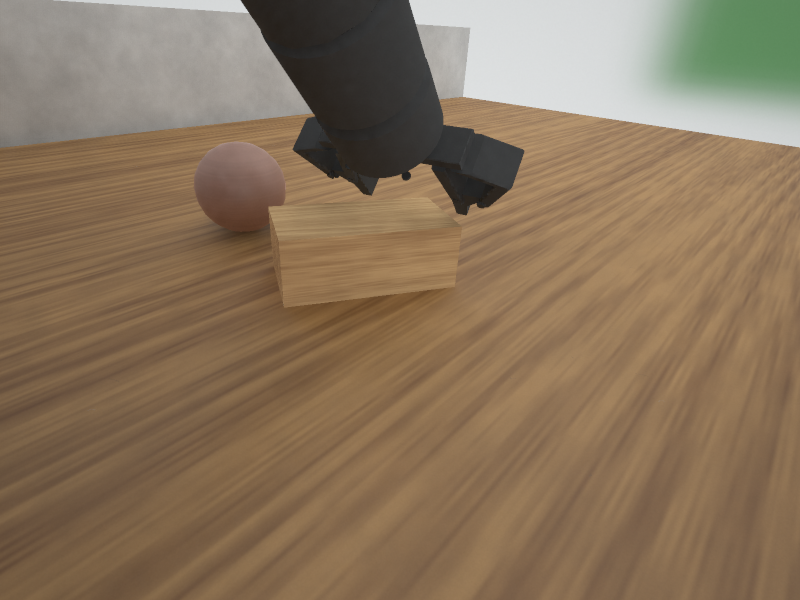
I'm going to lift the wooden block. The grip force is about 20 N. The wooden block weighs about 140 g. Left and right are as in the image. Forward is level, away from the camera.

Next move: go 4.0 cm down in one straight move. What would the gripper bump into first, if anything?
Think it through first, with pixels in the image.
Path of the gripper's tip: [417, 190] to [413, 246]
Height above the table: 4.9 cm to 1.0 cm
After 0.7 cm, a finger hits the wooden block at [453, 220].
Answer: The wooden block
